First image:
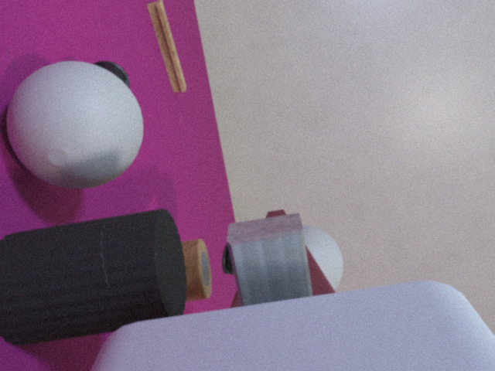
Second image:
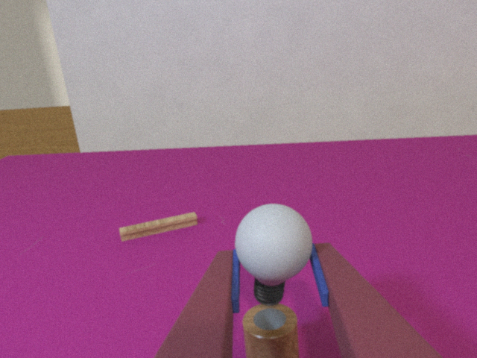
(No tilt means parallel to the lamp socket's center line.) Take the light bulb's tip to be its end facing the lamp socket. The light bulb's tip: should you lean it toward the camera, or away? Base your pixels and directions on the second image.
toward

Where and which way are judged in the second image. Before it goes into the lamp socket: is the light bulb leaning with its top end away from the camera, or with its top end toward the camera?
toward

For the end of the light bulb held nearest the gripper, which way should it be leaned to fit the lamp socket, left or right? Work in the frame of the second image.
left

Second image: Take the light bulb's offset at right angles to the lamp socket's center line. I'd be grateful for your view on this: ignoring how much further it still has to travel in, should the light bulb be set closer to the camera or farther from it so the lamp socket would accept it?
closer
